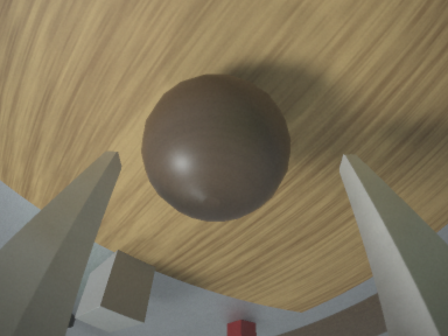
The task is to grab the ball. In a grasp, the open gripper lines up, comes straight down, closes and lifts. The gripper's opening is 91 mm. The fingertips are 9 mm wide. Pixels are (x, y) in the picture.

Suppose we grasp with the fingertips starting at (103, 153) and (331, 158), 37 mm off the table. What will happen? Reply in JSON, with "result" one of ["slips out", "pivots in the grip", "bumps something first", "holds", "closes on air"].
{"result": "holds"}
